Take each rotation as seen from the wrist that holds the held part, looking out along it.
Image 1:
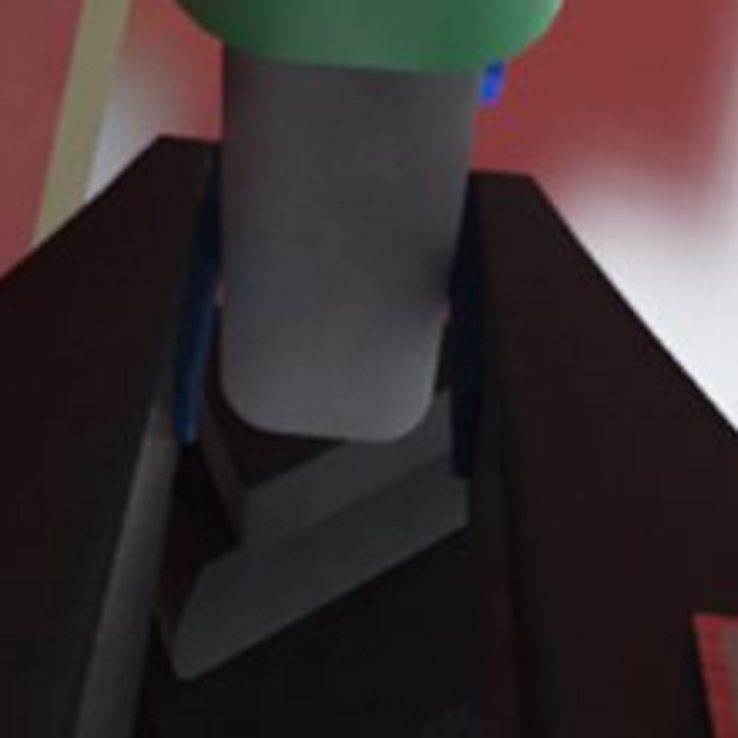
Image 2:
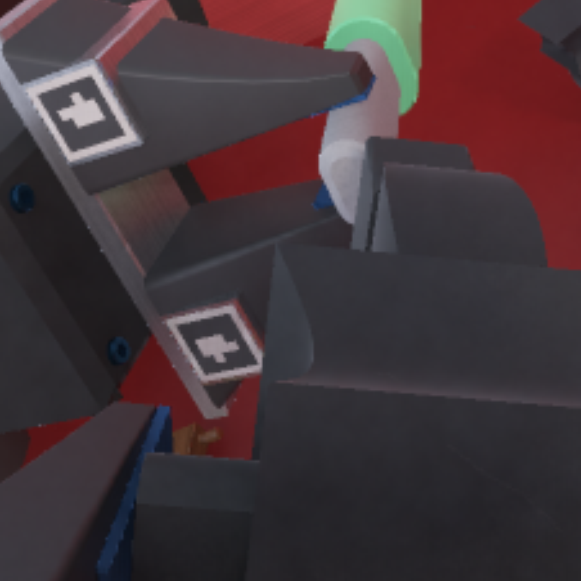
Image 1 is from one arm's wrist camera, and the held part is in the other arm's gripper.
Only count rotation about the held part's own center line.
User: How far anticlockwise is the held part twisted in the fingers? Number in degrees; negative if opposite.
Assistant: -6

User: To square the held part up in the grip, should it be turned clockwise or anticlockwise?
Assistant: Anticlockwise
